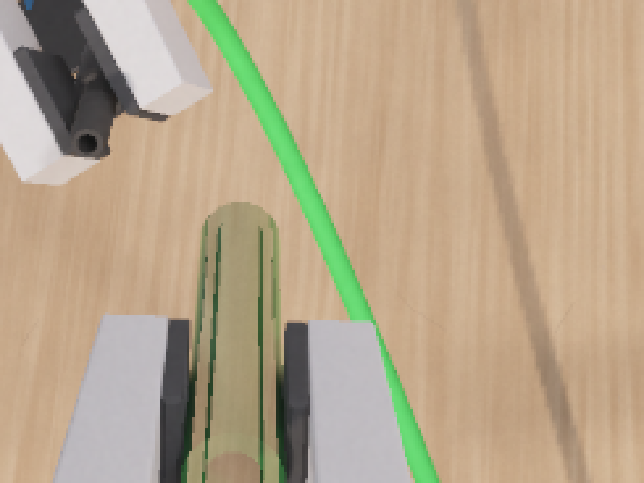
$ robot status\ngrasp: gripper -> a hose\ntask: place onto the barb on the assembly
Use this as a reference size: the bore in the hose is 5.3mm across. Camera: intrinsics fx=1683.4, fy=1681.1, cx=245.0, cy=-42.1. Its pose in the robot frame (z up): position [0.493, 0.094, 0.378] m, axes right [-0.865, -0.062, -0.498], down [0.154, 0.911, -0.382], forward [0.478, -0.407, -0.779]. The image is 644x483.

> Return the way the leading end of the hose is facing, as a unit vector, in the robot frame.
[0.41, -0.63, -0.65]
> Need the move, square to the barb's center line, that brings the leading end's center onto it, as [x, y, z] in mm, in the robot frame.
[14.2, -4.4, 13.2]
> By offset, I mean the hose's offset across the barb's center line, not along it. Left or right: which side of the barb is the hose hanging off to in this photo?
right
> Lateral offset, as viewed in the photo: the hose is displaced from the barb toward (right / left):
Right
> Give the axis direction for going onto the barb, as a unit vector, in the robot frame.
[0.41, -0.63, -0.65]
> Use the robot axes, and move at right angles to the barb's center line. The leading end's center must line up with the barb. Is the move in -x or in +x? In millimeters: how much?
14 mm +x
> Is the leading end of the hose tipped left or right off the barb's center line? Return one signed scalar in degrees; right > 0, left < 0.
0
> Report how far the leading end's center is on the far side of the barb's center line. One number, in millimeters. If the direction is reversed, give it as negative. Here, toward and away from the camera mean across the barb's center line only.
4
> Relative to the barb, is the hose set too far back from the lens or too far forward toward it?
Too far back from the lens, 4 mm.
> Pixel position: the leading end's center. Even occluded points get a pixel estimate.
(240, 236)
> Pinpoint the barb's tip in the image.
(87, 143)
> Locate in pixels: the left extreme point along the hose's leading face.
(201, 231)
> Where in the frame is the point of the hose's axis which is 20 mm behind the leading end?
(237, 318)
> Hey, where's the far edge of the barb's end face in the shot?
(85, 158)
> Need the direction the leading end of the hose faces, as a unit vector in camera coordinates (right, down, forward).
[0.01, -0.26, 0.96]
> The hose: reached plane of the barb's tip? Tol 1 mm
no
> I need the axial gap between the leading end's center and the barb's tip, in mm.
11
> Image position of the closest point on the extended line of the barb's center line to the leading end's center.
(77, 179)
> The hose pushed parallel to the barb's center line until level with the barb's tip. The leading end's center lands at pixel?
(241, 198)
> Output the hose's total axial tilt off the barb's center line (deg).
0
